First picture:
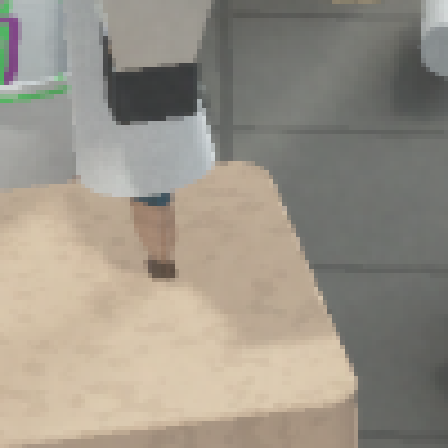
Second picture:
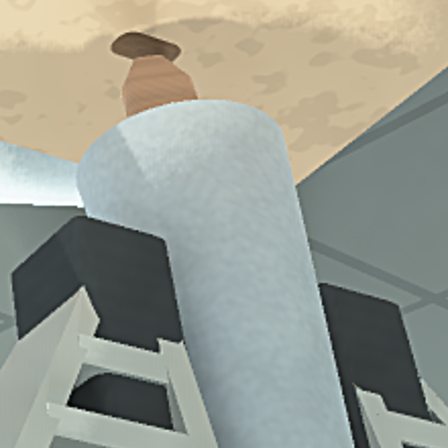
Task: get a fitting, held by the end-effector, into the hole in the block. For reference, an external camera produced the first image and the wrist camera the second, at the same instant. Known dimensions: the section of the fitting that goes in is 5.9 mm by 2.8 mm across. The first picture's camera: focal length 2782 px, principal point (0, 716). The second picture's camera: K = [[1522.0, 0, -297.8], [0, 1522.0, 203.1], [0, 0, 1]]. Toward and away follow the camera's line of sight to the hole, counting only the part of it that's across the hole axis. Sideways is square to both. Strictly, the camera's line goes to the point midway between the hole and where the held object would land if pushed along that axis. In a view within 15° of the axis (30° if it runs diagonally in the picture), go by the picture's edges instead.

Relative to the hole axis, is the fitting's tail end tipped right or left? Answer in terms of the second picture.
right

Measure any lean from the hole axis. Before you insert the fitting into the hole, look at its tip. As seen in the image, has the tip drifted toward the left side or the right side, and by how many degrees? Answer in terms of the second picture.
The left side, 4 degrees

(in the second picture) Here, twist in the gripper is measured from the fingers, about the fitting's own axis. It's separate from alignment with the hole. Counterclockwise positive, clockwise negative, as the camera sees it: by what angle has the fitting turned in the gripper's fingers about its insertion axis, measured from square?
32°

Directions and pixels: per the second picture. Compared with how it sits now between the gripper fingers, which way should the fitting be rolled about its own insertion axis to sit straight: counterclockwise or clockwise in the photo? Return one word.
clockwise

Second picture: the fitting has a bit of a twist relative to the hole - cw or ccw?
ccw

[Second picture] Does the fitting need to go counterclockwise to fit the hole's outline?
No

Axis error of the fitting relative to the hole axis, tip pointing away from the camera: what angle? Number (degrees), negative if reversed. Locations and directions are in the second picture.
+4
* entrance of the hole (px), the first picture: (161, 267)
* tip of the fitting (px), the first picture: (160, 257)
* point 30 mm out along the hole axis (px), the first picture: (147, 25)
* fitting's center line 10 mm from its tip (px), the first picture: (148, 180)
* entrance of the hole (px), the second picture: (145, 49)
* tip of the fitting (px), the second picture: (148, 61)
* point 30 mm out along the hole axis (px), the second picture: (205, 348)
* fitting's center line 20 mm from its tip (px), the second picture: (202, 240)
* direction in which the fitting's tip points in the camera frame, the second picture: [-0.02, -0.76, 0.64]
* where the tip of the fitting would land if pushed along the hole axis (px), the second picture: (145, 49)
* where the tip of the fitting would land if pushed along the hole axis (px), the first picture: (161, 267)
